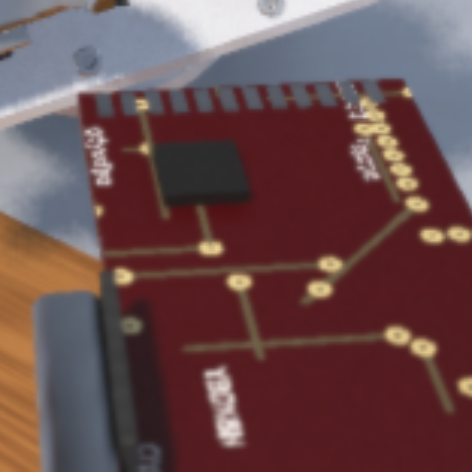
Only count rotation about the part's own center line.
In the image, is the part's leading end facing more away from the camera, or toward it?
Away
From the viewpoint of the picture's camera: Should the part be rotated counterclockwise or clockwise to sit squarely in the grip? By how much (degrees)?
3° counterclockwise
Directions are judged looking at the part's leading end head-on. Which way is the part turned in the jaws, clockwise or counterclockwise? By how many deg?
3° counterclockwise
